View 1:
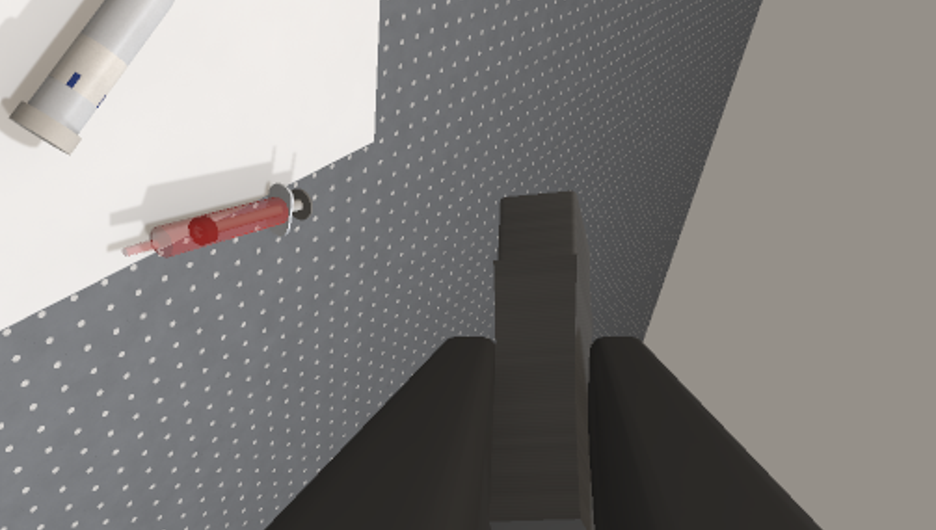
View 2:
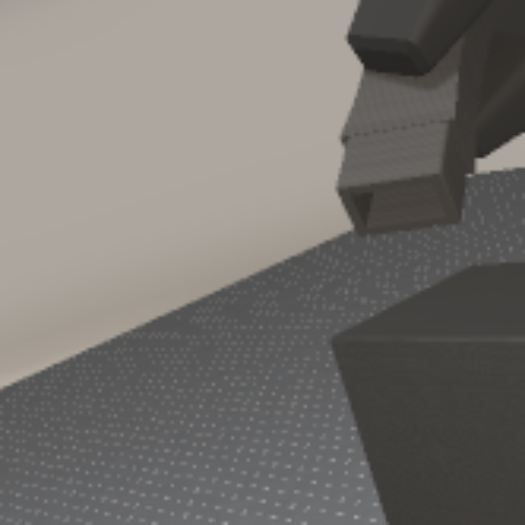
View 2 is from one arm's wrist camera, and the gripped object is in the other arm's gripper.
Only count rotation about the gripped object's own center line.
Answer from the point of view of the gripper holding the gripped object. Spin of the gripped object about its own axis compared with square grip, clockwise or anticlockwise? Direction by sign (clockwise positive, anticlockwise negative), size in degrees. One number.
-10

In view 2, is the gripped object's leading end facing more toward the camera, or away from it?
Toward

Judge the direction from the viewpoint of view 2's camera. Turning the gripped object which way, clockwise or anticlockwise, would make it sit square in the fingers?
Anticlockwise

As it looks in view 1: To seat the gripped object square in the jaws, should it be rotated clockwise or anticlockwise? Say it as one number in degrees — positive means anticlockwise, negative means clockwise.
-10

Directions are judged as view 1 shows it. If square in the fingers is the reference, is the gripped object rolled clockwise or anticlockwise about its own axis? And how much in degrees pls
Anticlockwise, 10 degrees
